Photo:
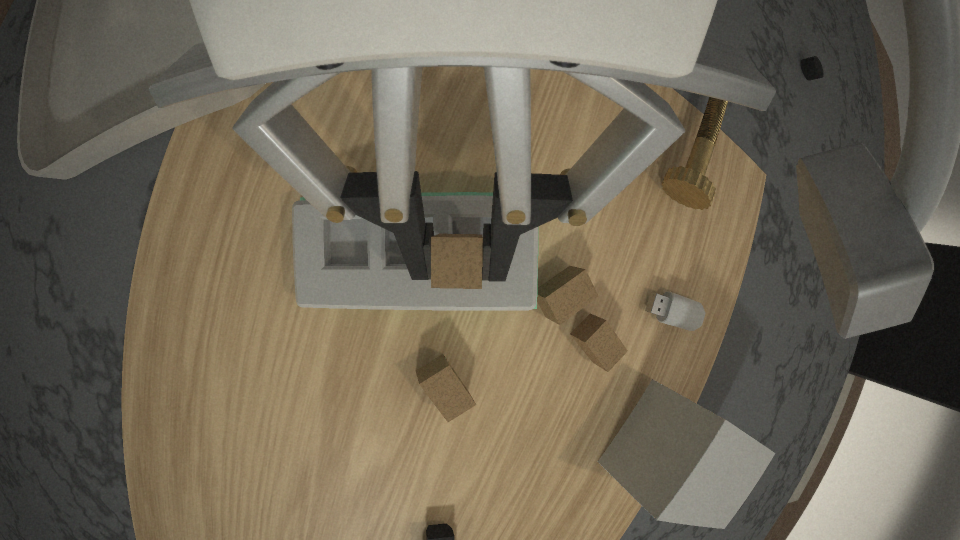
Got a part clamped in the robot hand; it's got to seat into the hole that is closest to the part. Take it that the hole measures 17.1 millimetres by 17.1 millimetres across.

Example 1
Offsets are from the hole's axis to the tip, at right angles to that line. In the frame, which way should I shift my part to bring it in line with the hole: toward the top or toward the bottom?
top
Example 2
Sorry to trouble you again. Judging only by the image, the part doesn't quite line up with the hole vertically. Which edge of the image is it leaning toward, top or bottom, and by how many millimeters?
Bottom, 4.5 mm
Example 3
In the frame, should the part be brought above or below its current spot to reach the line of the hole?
Above
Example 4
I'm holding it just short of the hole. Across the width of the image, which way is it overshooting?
To the left.
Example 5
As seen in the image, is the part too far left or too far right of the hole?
Too far left
